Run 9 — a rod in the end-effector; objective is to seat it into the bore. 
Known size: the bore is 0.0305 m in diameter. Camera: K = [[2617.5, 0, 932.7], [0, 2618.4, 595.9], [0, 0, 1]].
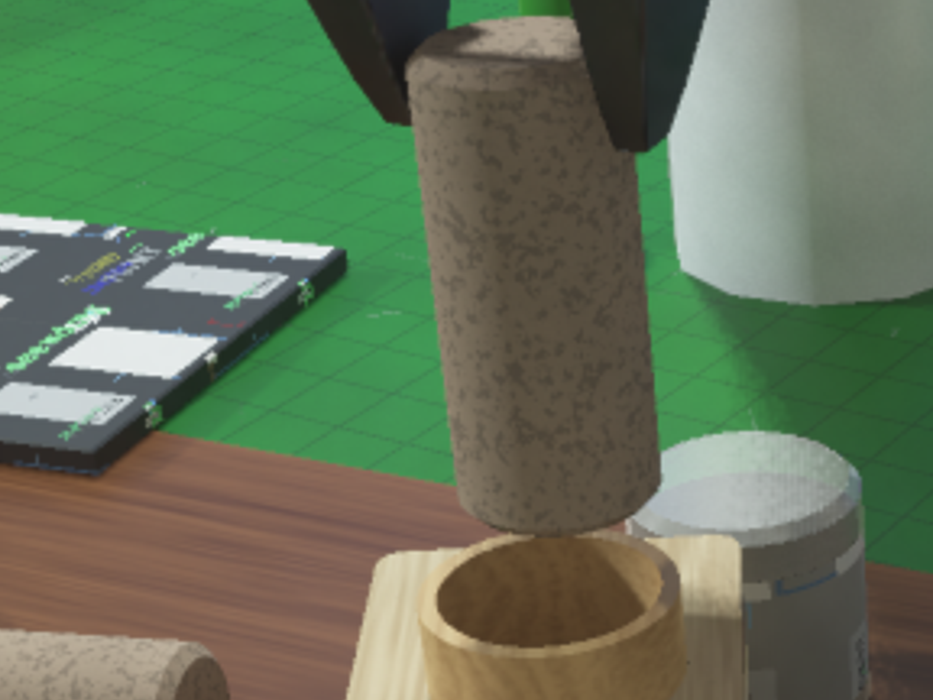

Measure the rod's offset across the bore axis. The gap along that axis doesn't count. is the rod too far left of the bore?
no
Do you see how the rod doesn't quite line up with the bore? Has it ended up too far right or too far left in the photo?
It's ended up too far right.
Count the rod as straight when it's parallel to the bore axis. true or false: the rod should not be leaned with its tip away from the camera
false
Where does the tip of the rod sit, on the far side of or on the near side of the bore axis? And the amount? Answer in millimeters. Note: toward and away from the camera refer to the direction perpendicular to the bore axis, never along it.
Far side, 4.9 mm
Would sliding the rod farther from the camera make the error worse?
Yes
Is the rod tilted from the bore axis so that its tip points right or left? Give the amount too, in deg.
0 degrees
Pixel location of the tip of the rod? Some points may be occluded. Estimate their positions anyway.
x=561, y=499
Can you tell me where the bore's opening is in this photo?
x=549, y=589
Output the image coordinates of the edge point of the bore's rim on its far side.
x=543, y=536
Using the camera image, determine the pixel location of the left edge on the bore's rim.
x=435, y=601
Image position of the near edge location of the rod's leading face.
x=566, y=536
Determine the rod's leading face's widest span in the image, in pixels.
174 px
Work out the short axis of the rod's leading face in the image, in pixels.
73 px
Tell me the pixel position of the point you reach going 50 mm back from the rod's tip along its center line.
x=525, y=140
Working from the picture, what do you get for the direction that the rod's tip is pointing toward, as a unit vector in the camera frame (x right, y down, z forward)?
[0.03, 0.89, 0.46]
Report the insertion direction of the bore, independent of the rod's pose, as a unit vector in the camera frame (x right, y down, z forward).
[0.02, 0.87, 0.50]
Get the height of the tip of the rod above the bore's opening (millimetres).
11.0 mm
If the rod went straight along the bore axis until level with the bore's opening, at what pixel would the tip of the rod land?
x=569, y=570
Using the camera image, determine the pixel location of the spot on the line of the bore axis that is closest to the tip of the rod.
x=541, y=518
